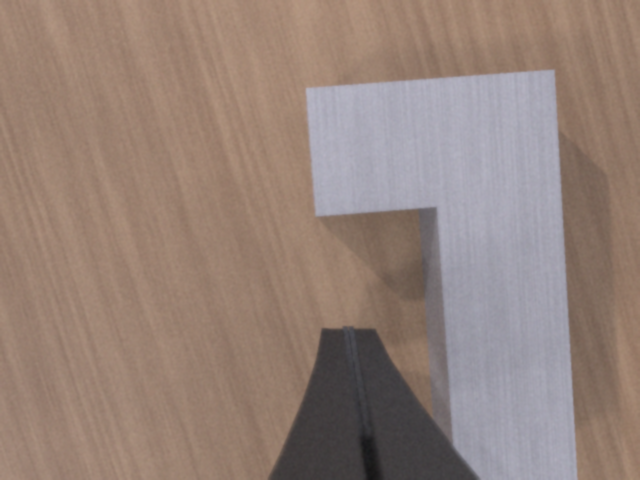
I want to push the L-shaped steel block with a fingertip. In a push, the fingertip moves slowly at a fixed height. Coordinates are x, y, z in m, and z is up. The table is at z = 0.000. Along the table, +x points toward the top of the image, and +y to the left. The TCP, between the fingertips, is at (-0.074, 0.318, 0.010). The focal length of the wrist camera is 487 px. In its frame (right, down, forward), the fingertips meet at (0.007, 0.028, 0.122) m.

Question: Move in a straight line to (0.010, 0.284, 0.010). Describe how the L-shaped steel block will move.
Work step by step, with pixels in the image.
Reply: The push goes from (346, 350) to (484, 11).
In the image, it goes mostly up.
The center of mass is at (462, 254).
The push's line passes left of the center of mass.
Pushing up, left of the center of mass, turns it clockwise.
Answer: It slides, and turns clockwise by about 45° (seen from above).

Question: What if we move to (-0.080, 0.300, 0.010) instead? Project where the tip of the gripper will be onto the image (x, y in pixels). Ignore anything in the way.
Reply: (414, 370)
